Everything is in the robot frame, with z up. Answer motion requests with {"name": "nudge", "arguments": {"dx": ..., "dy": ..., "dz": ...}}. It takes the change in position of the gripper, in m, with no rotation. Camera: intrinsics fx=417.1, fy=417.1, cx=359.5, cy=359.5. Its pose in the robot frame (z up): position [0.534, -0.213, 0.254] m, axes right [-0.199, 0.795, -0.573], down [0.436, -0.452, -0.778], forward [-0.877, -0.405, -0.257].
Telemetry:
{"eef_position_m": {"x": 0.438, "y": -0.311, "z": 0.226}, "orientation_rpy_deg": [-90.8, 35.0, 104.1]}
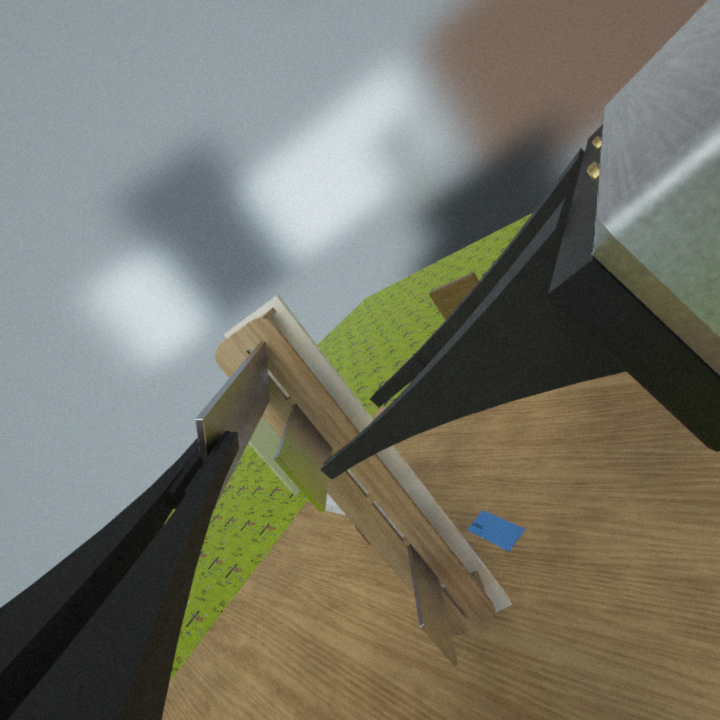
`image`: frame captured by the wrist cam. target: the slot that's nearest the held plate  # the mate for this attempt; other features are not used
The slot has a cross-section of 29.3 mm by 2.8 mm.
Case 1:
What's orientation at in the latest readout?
[-90.8, 35.0, 104.1]
